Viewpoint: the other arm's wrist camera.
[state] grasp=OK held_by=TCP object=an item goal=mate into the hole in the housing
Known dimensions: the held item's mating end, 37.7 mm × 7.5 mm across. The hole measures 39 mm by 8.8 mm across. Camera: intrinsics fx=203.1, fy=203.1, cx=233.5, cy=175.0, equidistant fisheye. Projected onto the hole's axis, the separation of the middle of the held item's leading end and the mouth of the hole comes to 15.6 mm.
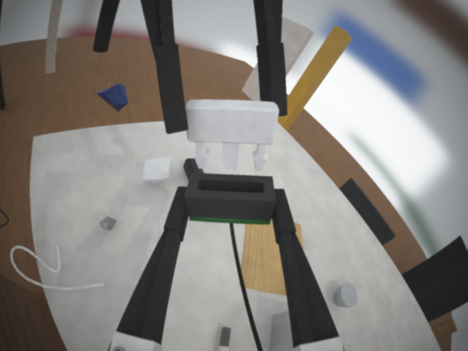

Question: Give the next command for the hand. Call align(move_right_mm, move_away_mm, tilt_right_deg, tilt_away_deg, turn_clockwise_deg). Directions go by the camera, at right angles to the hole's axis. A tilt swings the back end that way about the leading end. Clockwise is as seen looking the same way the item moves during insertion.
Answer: align(0.2, 0.1, 0, 0, 0)
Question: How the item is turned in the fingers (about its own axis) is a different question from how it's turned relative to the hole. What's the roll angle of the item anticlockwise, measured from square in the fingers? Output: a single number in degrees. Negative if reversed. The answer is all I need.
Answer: -24
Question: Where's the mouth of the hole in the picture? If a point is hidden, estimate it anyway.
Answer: (230, 186)
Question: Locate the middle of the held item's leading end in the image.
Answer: (230, 165)
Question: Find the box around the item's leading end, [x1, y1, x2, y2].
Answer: [198, 159, 262, 171]
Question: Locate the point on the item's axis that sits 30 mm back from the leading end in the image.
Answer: (231, 113)
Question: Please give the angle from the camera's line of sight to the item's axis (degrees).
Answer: 52 degrees
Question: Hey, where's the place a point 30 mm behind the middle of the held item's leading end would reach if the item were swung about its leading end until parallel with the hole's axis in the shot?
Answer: (231, 113)
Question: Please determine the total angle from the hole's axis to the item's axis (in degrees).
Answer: 0 degrees
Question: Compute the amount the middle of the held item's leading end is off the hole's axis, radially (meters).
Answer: 0.0002 m
